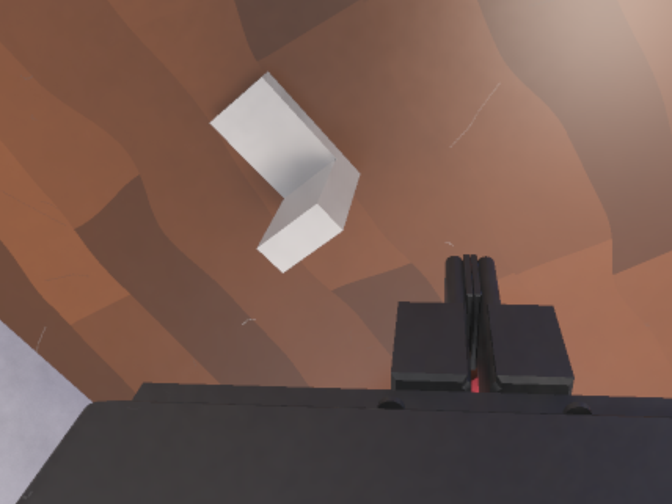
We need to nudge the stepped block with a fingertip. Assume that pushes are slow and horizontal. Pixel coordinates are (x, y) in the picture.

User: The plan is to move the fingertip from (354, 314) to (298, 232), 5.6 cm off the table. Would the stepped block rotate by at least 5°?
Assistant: No.
